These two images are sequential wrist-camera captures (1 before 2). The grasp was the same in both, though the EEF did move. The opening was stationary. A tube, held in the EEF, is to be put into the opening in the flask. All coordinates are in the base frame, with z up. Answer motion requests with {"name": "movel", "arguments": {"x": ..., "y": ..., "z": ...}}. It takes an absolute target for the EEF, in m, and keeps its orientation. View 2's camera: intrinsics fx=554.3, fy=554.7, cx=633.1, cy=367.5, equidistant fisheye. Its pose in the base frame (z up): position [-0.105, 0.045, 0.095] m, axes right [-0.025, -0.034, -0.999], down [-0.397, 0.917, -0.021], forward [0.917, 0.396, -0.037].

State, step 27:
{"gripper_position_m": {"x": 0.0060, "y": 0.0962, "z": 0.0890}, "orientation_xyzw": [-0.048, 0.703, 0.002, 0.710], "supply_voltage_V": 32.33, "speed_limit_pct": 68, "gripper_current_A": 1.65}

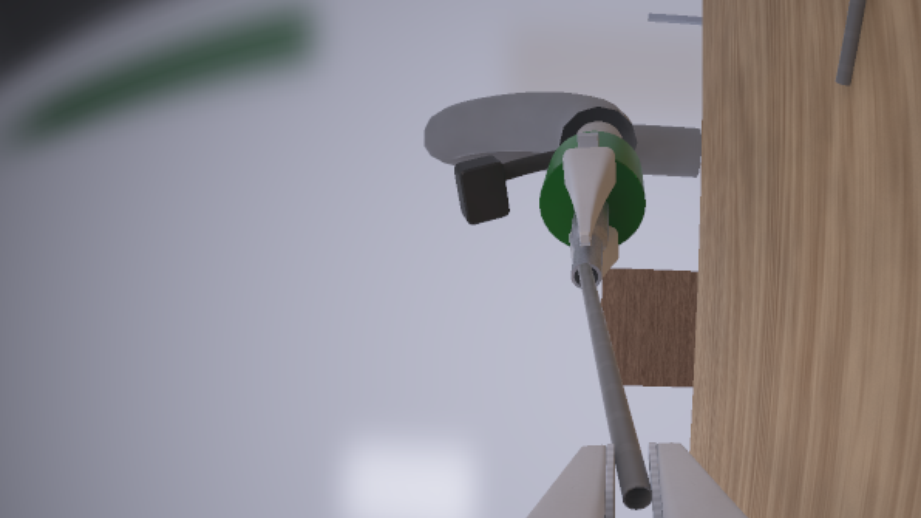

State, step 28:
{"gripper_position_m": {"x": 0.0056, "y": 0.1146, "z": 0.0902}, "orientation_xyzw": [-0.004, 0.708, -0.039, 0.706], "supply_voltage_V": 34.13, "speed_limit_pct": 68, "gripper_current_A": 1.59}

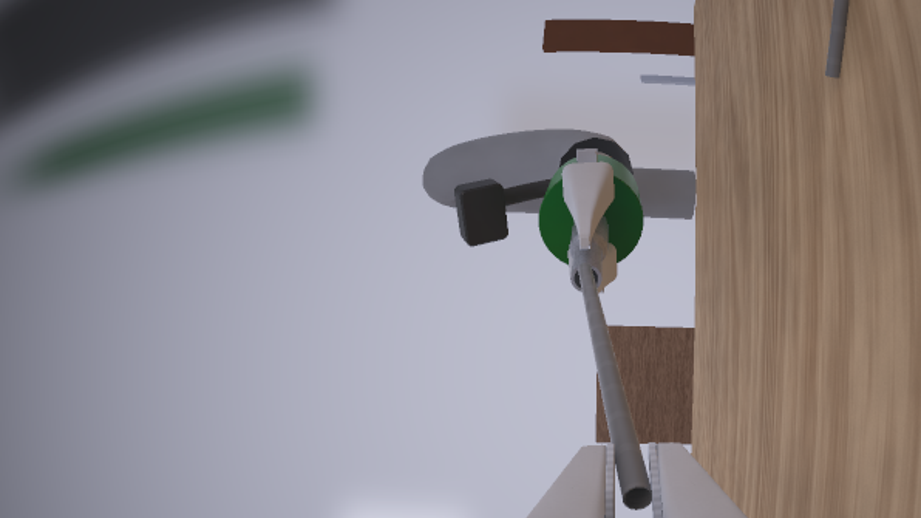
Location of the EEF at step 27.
{"x": 0.0060, "y": 0.0962, "z": 0.0890}
